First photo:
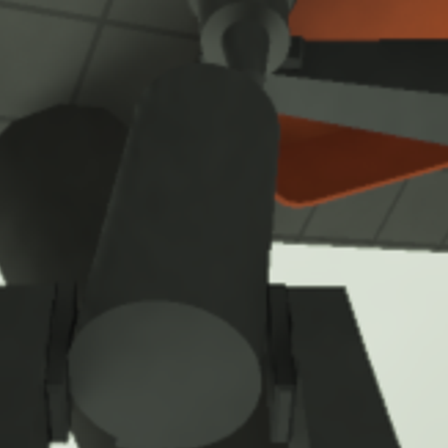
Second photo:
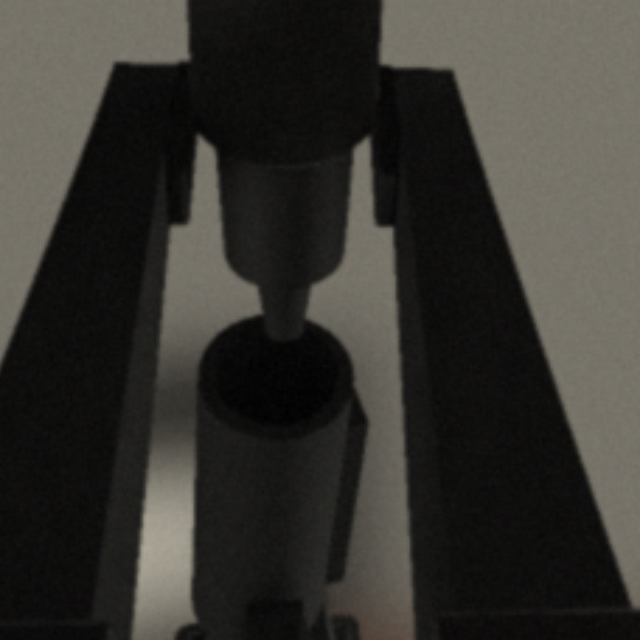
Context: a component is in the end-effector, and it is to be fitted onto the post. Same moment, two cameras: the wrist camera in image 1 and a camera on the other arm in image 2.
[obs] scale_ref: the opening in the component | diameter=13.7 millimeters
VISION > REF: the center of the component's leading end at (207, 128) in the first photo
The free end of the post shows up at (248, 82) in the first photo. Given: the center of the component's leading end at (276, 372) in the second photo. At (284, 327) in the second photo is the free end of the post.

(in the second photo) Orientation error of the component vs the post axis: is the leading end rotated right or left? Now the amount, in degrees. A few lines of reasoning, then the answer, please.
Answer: Leading end at (276, 372)
30 mm back along its center line: (262, 528)
If it were straight, that would be at (277, 550)
The difference has a component of 14.3 px left
At about 8.33 px/mm, that's 14.3 / 8.33 = 1.7 mm
Its rear end leans asin(1.7 / 30) = 3° that way, so its leading end points right
Answer: 3° right
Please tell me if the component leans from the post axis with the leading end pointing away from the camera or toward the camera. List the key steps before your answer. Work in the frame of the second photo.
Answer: Leading end at (276, 372)
30 mm back along its center line: (262, 528)
If it were straight, that would be at (277, 550)
The difference has a component of 21.3 px away from the camera
At about 7.04 px/mm, that's 21.3 / 7.04 = 3.0 mm
Its rear end leans asin(3.0 / 30) = 6° that way, so its leading end points toward the camera
Answer: Toward
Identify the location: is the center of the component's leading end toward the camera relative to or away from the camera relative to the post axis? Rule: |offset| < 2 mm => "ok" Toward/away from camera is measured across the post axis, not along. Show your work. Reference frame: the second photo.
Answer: The second photo: leading end at (276, 372), post at (284, 327)
The first photo: leading end at (207, 128), post at (248, 82)
Let g be the gap along the axis, d the offset away from the second photo's camera, and s the offset to the right in the second photo
s ≈ -0.8 mm
In the second photo it looks 4.7 mm out along the axis: 0.72 g - 0.7 d = 4.7
In the first photo it looks -5.2 mm across the axis (right is positive): -1.0 d - 0.09 s = -5.2
Solving: g = 11.7 mm, d = 5.3 mm
Answer: Away
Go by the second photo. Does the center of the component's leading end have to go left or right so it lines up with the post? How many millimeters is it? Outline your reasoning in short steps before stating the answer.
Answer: Leading end at (276, 372), post at (284, 327)
Gap along the axis ≈ 11.6 mm
Pushed straight on, it lands at (276, 290)
Its miss has a component of 8.0 px left
Scale that way ≈ 9.96 px/mm
Offset = 8.0 / 9.96 = 0.8 mm
Answer: 0.8 mm right
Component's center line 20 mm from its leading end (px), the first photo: (190, 224)
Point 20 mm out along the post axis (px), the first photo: (256, 175)
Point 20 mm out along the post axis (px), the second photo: (284, 464)
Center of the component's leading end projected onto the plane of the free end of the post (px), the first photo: (205, 76)
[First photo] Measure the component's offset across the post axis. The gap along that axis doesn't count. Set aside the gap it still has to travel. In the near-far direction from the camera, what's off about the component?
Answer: It's too near the camera.
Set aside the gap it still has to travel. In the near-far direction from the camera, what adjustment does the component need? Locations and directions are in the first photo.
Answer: Move it farther from the camera.
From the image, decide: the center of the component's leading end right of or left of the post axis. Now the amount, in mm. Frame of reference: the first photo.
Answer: 5.3 mm left
